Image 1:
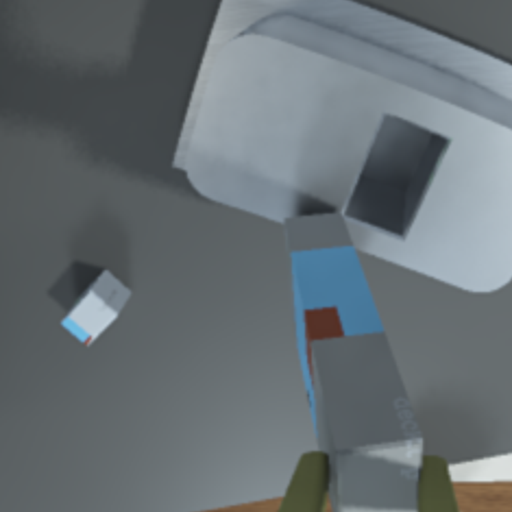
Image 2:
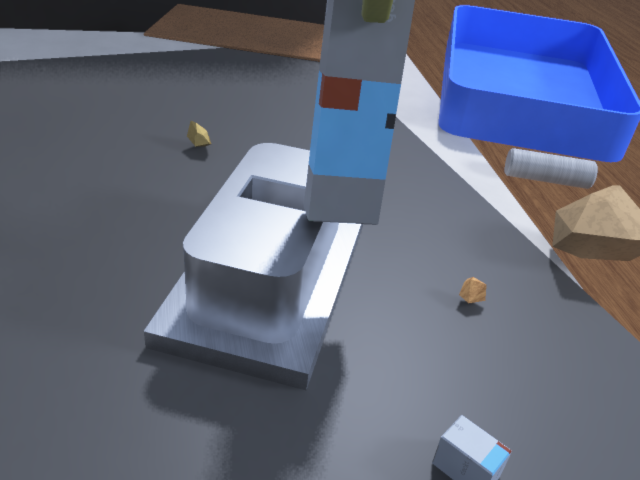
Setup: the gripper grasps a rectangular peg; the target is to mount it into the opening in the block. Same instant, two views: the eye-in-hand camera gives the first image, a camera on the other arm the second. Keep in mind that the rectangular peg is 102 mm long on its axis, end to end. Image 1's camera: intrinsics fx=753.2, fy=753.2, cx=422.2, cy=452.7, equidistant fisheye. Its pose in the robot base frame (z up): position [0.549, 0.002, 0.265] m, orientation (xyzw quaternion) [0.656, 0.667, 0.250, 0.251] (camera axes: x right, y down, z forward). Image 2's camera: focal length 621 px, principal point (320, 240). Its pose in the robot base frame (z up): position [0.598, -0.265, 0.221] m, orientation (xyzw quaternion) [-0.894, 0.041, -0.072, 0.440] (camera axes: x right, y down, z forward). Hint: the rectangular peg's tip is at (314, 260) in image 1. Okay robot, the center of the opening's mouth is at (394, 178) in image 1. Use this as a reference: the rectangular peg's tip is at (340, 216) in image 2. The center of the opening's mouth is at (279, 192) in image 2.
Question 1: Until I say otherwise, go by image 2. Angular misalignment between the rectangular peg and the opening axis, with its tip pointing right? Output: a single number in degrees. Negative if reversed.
-1
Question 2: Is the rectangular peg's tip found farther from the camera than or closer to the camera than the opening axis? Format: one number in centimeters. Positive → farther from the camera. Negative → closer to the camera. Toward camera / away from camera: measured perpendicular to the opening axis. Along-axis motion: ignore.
-1.99
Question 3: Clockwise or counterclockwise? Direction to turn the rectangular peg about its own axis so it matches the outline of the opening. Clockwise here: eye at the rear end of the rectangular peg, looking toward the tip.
clockwise
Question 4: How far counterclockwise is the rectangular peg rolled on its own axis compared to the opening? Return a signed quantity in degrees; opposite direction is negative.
21
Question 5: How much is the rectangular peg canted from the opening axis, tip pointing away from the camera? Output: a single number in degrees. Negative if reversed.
-15
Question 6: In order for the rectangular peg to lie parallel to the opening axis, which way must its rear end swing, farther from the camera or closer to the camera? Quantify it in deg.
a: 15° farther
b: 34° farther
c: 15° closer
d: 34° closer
c
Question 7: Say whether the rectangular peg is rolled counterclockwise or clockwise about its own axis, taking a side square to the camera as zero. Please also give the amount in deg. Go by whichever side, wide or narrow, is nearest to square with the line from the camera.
counterclockwise, 13°
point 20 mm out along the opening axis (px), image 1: (391, 203)
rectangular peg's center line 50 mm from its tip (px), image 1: (339, 354)
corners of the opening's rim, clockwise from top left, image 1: (385, 115), (448, 140), (402, 238), (343, 216)
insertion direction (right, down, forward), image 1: [0.01, -0.66, 0.75]
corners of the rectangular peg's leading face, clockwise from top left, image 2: (305, 208), (368, 212), (375, 224), (309, 221)
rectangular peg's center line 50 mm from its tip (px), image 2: (354, 110)
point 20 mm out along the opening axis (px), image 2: (281, 157)
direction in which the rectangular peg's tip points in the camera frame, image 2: [-0.12, 0.92, 0.38]
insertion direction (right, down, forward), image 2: [-0.09, 0.79, 0.60]
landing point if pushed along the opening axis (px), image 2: (339, 222)
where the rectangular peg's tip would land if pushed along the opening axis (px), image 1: (315, 256)
